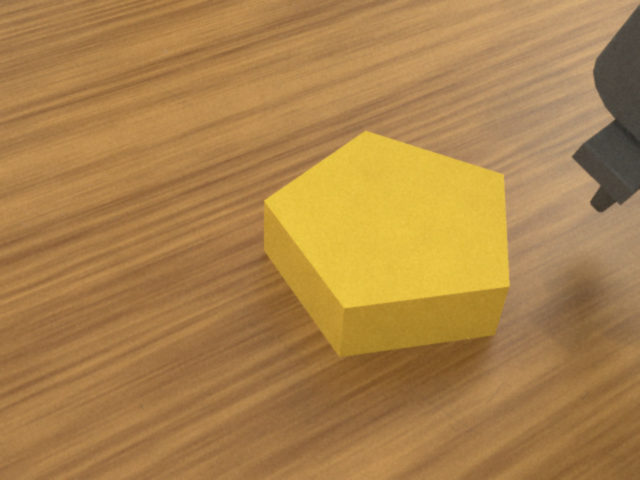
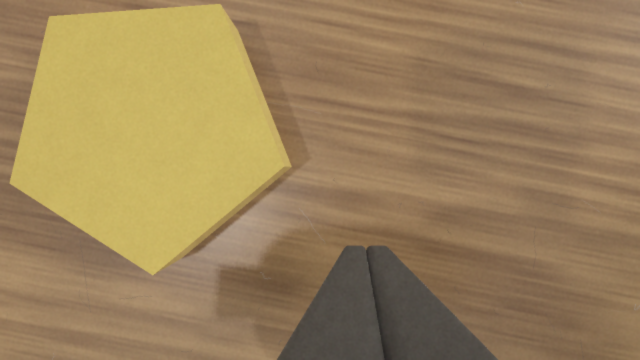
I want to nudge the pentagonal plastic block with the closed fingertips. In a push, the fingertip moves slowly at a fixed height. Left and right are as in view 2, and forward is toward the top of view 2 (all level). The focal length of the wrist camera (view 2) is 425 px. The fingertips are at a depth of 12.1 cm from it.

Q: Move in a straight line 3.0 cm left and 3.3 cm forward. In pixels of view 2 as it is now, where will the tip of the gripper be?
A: (259, 135)

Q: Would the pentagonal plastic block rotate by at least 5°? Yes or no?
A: Yes
